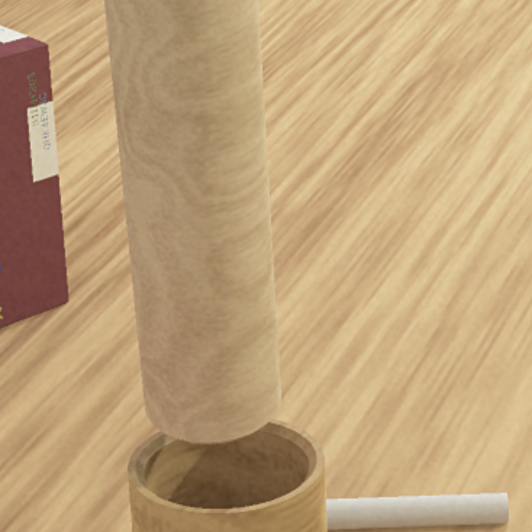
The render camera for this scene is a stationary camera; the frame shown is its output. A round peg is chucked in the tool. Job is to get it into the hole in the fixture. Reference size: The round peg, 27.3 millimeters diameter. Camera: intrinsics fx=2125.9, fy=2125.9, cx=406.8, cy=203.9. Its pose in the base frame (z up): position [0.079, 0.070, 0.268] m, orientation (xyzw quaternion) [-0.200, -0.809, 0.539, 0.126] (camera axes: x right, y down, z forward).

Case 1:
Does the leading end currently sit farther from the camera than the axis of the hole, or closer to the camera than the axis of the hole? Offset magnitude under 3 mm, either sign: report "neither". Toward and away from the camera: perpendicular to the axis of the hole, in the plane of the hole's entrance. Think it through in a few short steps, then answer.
Leading end at (213, 408), hole at (226, 462)
Gap along the axis ≈ 8.6 mm
Pushed straight in, it lands at (215, 445)
Its miss has a component of 16.8 px farther from the camera
Scale that way ≈ 2.46 px/mm
Offset = 16.8 / 2.46 = 6.8 mm
So: Farther
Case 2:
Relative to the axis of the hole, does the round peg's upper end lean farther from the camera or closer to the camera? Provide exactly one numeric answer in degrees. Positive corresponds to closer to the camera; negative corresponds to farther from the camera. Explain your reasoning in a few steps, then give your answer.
If it were straight, the round peg would be seen about 62° from end-on
It's seen about 53° from end-on
Its upper end leans 62 - 53 = 9° closer to the camera, so its leading end points farther from the camera
So: 9
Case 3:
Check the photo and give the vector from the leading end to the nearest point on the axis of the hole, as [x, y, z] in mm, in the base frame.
[0.6, 7.1, 0.0]
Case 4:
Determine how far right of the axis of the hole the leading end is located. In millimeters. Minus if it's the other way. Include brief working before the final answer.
Leading end at (213, 408), hole at (226, 462)
Gap along the axis ≈ 8.6 mm
Pushed straight in, it lands at (215, 445)
Its miss has a component of 9.9 px left
Scale that way ≈ 5.01 px/mm
Offset = 9.9 / 5.01 = 2.0 mm
So: -2.0
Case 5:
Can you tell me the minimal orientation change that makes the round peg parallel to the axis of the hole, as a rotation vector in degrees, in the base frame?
[8, -4, 0]
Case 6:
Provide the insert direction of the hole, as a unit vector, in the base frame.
[0.00, 0.00, -1.00]
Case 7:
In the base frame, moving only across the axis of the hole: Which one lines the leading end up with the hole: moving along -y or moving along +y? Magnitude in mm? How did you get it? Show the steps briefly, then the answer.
Move right ≈ 2.0 mm, along [-0.93, 0.36, 0.00]
Move farther from the camera ≈ -6.8 mm, along [-0.36, -0.93, 0.00]
y: 2.0 × 0.36 + -6.8 × -0.93 = 7.0 mm
So: +y, 7.0 mm
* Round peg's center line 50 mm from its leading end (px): (196, 195)
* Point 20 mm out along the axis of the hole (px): (221, 372)
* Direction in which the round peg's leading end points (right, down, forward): [0.02, 0.85, 0.52]
